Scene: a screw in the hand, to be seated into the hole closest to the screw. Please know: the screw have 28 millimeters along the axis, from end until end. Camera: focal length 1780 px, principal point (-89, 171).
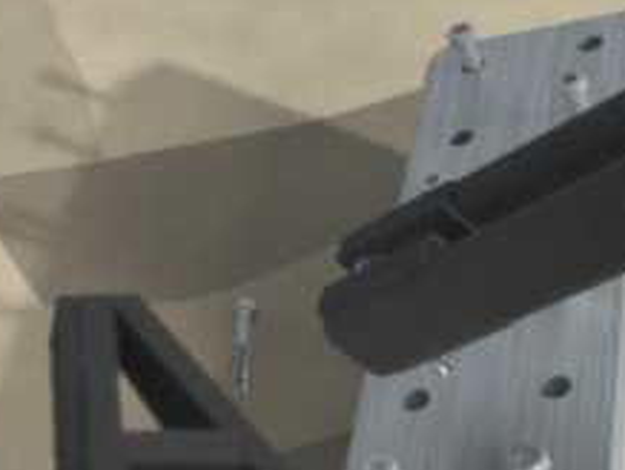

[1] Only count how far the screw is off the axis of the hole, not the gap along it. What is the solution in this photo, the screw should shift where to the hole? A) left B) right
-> A

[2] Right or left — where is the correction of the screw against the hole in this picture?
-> Left

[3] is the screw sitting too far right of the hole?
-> yes

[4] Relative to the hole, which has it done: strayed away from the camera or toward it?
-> toward
